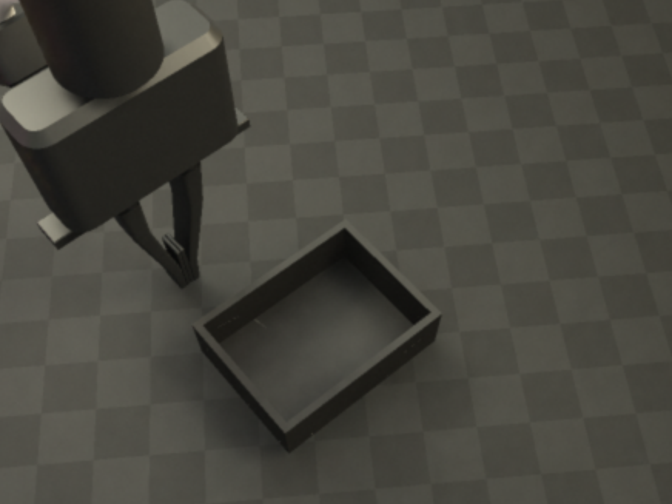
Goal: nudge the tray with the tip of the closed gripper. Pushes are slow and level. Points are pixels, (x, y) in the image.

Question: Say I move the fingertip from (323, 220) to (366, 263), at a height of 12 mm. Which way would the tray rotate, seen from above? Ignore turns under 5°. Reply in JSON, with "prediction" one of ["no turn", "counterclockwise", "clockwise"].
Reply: {"prediction": "clockwise"}
